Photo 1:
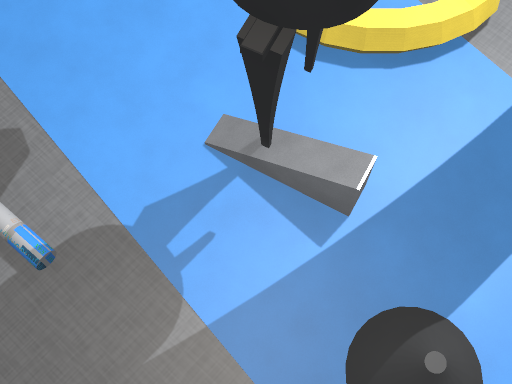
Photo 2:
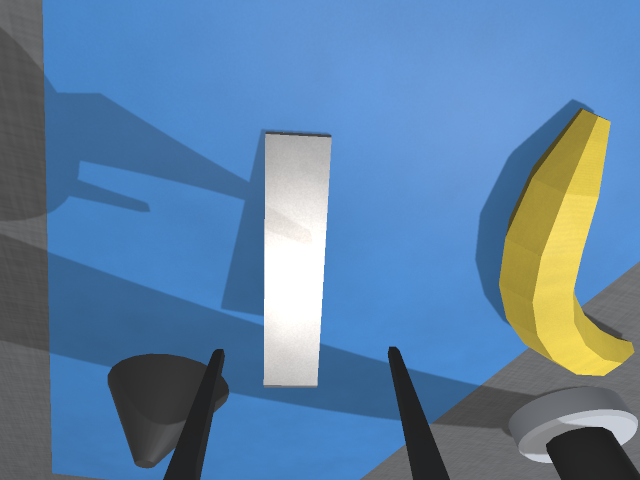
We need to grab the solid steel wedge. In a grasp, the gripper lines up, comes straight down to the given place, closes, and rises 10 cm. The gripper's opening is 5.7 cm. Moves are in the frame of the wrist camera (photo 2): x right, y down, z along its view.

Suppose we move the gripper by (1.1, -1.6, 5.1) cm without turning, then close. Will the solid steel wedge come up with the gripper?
No

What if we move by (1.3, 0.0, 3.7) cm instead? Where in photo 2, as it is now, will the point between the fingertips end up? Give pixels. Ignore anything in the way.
(337, 325)

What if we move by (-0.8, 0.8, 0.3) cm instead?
(285, 370)
